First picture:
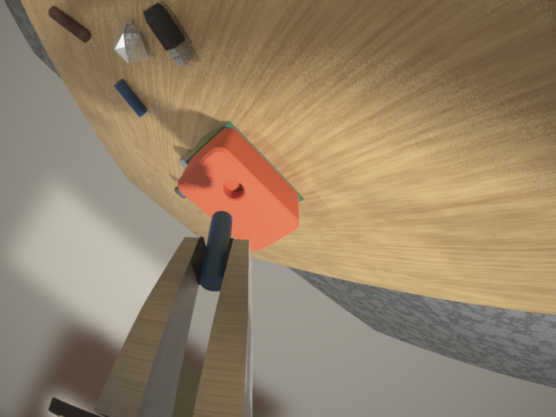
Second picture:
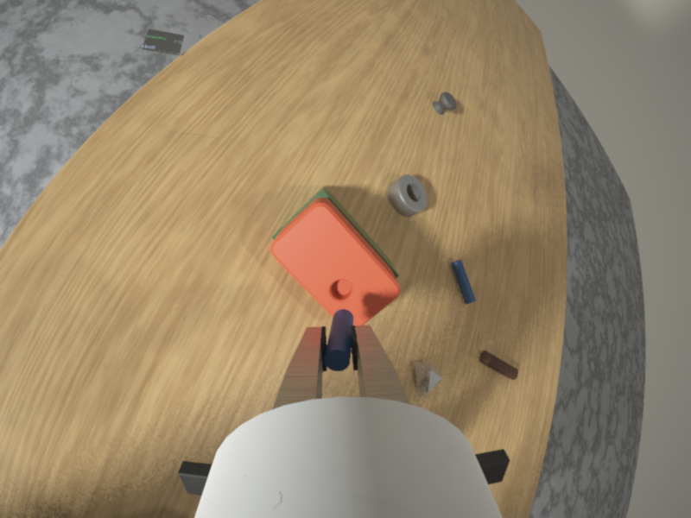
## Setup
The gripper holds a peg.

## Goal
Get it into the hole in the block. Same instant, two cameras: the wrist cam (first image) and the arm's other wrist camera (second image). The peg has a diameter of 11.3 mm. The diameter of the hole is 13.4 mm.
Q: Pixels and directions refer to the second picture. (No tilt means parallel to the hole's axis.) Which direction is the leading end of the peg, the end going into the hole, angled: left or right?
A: right

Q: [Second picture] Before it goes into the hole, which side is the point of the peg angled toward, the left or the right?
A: It's angled toward the right.

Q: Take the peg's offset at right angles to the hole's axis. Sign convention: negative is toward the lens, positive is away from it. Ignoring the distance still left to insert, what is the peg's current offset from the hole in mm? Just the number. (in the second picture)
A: 3.7

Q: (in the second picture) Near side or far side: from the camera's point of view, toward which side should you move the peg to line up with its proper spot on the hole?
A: Near side

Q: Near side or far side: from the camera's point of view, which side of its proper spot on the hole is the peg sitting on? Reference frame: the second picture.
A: Far side
